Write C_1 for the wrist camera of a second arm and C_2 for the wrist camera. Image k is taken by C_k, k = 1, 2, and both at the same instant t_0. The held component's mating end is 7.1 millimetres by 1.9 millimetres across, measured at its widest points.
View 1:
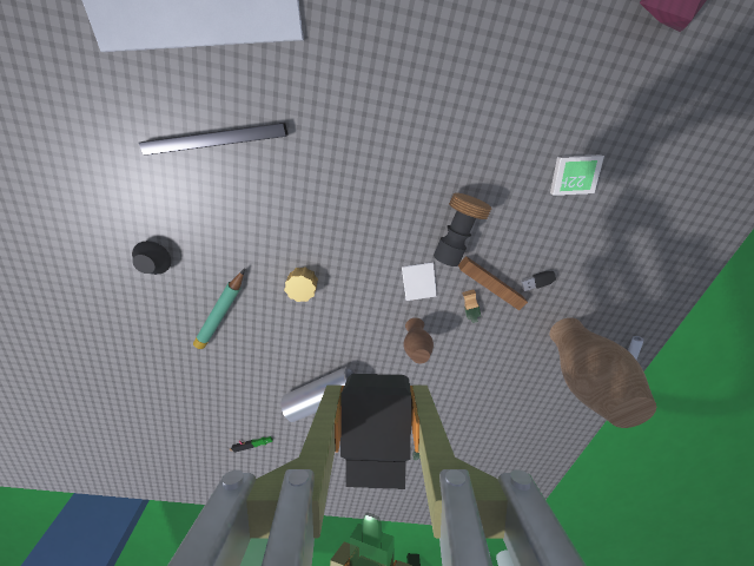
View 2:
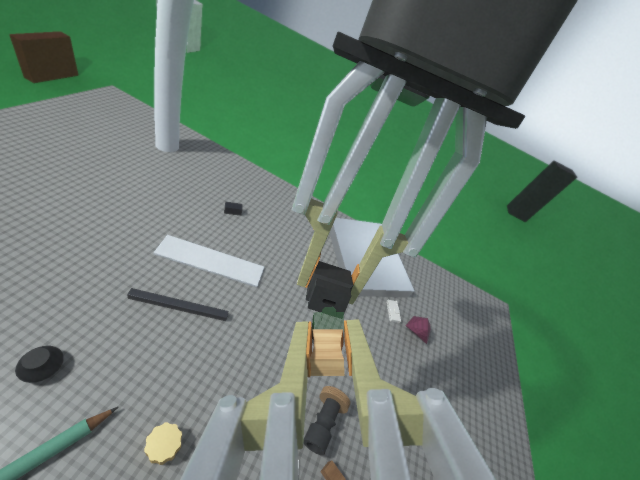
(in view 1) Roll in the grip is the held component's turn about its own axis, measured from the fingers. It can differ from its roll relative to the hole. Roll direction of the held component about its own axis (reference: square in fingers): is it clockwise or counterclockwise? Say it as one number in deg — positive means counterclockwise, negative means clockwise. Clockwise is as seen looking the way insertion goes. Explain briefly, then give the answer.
Across its tip, its midline runs from (365, 513) to (378, 517)
Square in the fingers, that would run from (365, 513) to (378, 517)
So it's rolled about 0°
Answer: 0

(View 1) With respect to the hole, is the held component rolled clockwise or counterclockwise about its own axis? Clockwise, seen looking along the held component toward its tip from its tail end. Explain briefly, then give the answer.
Across its tip, its midline runs from (365, 513) to (378, 517)
Matched to the hole, that would run from (364, 515) to (379, 515)
So it's rolled about 21° counterclockwise
Answer: counterclockwise

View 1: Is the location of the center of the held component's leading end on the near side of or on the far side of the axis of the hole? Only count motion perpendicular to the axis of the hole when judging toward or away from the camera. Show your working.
View 1: tip at (372, 515), hole at (376, 474)
View 2: tip at (329, 307), hole at (329, 302)
Let g be the gap along the axis, d the offset away from view 1's camera, and s the offset to the right in view 1
s ≈ -1.4 mm
In view 1 it looks 12.4 mm out along the axis: 0.85 g - 0.52 d = 12.4
In view 2 it looks 2.7 mm out along the axis: 0.48 g + 0.81 d + 0.33 s = 2.7
Solving: g = 12.5 mm, d = -3.5 mm
Answer: near side

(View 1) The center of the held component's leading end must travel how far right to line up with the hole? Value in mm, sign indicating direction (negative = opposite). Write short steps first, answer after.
Tip at (372, 515), hole at (376, 474)
Gap along the axis ≈ 12.4 mm
Pushed straight in, it lands at (372, 480)
Its miss has a component of 4.1 px left
Scale that way ≈ 2.84 px/mm
Offset = 4.1 / 2.84 = 1.4 mm
Answer: 1.4

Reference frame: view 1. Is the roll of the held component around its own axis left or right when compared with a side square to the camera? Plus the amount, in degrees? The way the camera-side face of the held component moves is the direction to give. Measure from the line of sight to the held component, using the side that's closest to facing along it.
25° left
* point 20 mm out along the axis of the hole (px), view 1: (376, 529)
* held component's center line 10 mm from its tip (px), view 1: (371, 541)
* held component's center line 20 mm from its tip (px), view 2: (328, 334)
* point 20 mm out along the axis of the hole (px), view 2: (329, 323)
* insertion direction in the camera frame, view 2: [0.03, -0.29, 0.96]
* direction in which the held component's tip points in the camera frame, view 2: [0.05, -0.36, 0.93]
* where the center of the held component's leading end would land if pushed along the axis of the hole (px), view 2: (329, 296)
